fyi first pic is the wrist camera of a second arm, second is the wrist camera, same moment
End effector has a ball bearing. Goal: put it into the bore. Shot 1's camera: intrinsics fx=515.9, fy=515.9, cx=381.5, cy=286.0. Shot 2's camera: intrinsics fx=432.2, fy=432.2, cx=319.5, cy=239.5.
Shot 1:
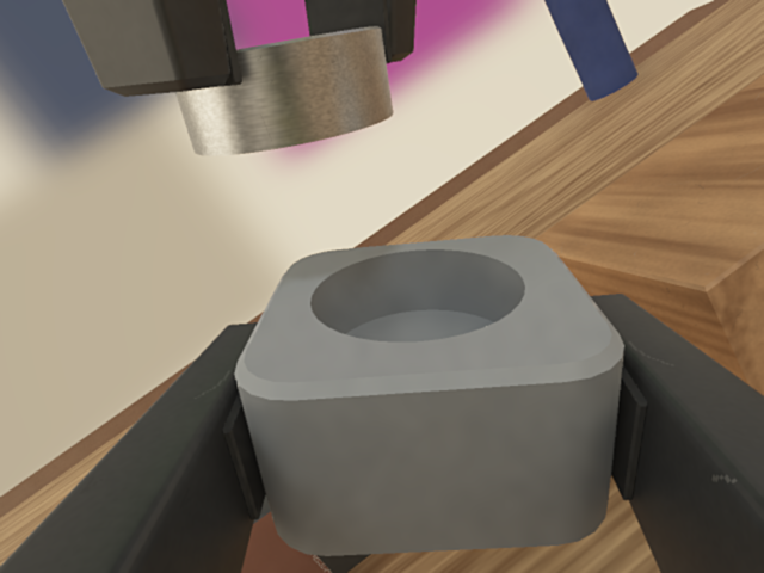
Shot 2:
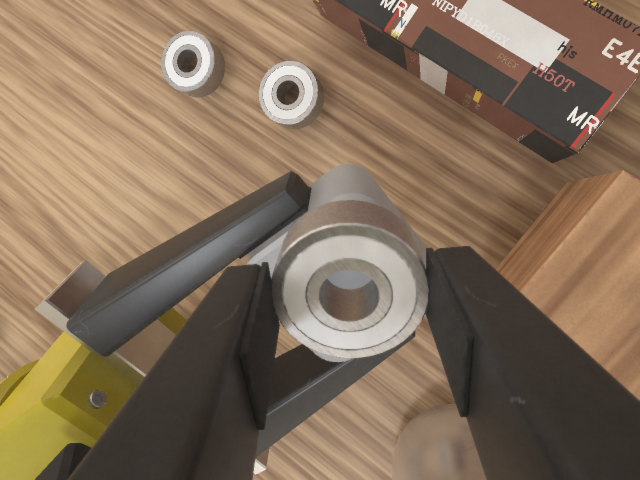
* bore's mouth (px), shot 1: (415, 287)
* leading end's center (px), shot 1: (295, 130)
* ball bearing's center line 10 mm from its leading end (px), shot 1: (277, 51)
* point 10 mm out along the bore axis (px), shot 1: (409, 215)
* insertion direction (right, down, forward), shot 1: [0.10, 0.91, 0.41]
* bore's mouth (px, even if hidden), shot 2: (347, 285)
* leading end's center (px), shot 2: (349, 266)
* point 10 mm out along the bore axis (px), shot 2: (349, 309)
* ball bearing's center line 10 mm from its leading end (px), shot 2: (349, 294)
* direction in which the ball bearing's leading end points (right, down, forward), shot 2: [0.07, -0.43, 0.90]
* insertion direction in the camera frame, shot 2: [0.01, -0.46, 0.89]
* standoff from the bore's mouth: 20.5 mm
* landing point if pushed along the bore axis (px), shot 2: (345, 221)
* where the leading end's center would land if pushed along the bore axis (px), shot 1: (318, 267)
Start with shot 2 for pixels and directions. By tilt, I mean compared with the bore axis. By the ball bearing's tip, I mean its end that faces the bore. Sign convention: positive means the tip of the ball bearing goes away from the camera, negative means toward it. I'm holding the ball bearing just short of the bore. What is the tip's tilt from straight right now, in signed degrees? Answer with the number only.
2
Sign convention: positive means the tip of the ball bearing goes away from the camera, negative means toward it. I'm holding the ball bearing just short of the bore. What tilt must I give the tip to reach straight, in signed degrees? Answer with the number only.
-2
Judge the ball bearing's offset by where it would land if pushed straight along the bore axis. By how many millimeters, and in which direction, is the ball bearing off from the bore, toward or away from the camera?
18.0 mm toward the camera
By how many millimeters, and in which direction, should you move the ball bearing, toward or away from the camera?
18.0 mm away from the camera
